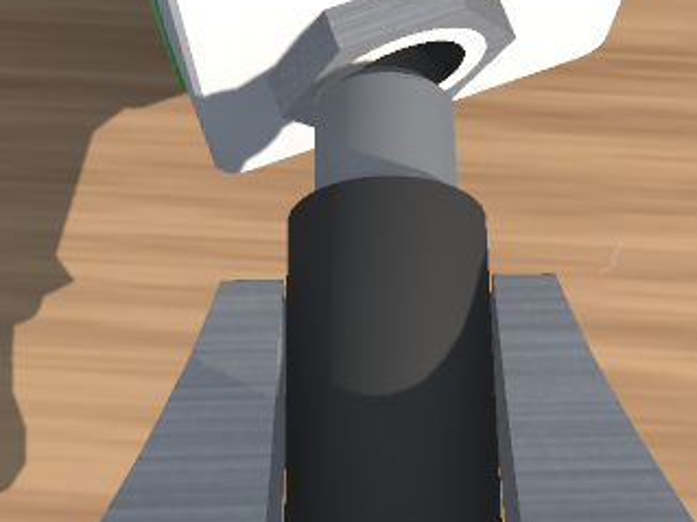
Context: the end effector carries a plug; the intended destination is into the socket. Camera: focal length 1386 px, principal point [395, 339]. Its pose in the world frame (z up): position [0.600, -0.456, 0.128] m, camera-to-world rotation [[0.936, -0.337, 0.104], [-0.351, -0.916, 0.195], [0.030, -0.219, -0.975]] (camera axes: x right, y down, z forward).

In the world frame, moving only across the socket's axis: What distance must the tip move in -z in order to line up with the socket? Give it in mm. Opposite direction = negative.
2.1
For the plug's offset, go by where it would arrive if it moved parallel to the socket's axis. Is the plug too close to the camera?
Yes.
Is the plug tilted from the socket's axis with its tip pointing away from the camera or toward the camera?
Away
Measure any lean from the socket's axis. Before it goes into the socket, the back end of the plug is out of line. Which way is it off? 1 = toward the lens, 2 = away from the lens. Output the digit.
1
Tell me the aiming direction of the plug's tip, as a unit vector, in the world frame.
[0.33, 0.93, -0.18]
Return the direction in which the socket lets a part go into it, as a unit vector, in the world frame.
[0.00, 1.00, 0.00]
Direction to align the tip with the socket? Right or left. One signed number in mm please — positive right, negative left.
2.0
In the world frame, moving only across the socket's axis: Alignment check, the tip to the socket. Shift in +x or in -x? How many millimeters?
+x, 2.4 mm
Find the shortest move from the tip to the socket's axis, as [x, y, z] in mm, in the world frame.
[2.4, 0.0, -2.1]
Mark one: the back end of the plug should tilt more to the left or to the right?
right
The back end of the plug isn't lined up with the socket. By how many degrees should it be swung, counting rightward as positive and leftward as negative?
+17°
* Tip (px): [384, 93]
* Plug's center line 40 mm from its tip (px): [392, 500]
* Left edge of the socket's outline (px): [335, 103]
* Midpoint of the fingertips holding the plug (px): [388, 307]
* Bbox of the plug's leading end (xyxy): [335, 66, 432, 119]
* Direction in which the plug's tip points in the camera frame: [-0.02, -0.92, 0.39]
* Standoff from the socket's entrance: 1.9 mm
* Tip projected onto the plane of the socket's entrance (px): [377, 76]
